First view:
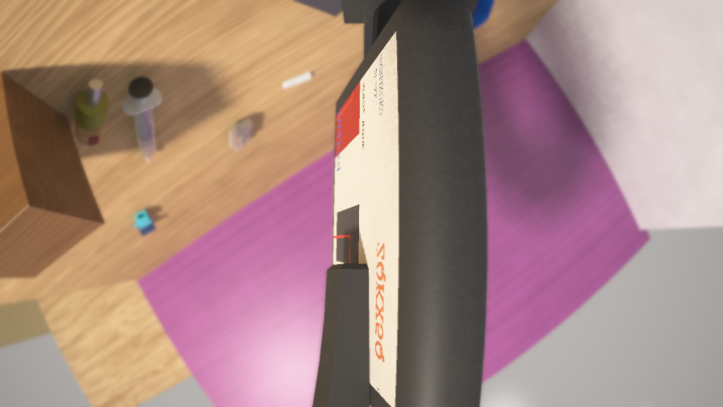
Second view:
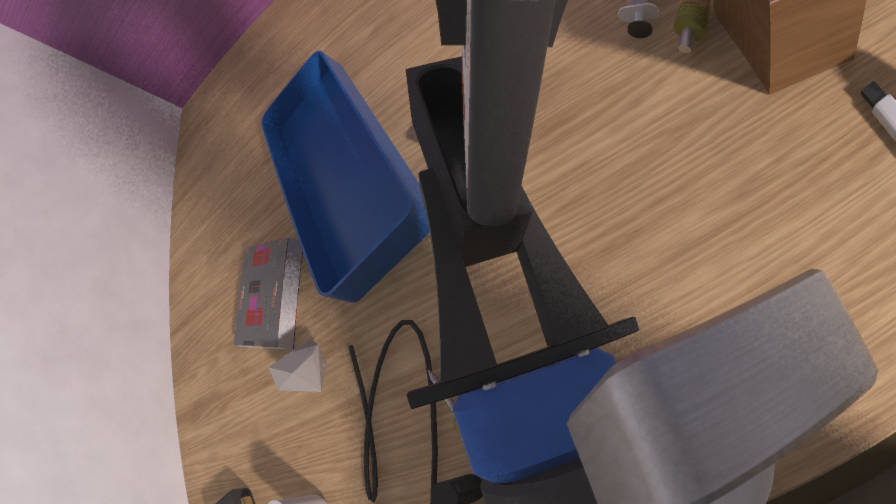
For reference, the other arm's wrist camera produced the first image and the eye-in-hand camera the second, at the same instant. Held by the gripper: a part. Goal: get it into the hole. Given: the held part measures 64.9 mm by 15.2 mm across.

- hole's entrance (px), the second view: [463, 131]
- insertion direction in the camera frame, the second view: [0.01, 0.37, 0.93]
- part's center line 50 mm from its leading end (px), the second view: [495, 21]
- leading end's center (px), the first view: [388, 69]
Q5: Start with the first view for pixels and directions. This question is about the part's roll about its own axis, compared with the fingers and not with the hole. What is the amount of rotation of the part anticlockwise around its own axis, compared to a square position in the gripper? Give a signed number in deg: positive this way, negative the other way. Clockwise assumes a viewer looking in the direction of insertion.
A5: 0
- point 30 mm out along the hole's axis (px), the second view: [464, 72]
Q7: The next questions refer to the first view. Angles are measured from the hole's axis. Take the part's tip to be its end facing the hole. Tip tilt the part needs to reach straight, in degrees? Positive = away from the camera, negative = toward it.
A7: +4°
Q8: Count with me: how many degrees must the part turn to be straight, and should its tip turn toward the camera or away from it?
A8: 4 degrees, away from the camera.
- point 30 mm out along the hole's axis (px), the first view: [410, 180]
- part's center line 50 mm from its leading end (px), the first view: [388, 270]
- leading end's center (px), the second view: [486, 142]
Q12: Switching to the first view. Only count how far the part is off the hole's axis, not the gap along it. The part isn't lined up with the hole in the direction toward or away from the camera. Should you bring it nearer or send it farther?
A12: Farther
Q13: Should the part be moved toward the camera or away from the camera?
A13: away from the camera
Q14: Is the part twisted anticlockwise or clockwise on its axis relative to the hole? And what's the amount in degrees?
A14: clockwise, 17°
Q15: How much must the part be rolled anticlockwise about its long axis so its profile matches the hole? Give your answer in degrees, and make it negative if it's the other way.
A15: 17
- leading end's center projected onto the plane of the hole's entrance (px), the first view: [387, 60]
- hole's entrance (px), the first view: [405, 77]
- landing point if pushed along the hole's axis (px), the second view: [486, 146]
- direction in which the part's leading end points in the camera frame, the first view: [0.01, -0.99, 0.11]
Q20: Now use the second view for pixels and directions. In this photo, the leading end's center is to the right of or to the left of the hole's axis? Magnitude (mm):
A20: right, 8.4 mm
